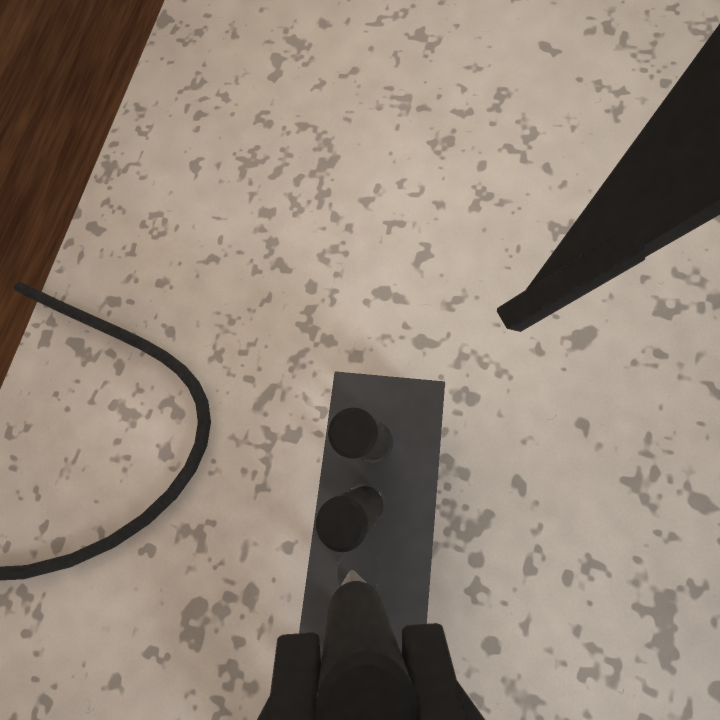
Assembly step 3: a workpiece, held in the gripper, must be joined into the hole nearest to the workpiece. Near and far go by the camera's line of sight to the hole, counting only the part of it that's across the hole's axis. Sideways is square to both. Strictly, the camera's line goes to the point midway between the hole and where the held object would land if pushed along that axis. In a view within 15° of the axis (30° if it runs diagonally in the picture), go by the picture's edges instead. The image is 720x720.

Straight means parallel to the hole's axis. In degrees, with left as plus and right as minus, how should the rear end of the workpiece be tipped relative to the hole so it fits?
+6°

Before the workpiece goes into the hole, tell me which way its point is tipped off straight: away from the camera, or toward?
Away

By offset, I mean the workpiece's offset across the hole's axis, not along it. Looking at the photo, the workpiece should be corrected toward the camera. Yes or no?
Yes

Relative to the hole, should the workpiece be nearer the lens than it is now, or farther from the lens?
Nearer

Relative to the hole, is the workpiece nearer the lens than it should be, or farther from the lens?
Farther

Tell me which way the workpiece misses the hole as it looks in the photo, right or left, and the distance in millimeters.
Left, 1 millimeter

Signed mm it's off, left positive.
1 mm

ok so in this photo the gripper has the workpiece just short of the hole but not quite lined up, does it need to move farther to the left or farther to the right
farther to the right
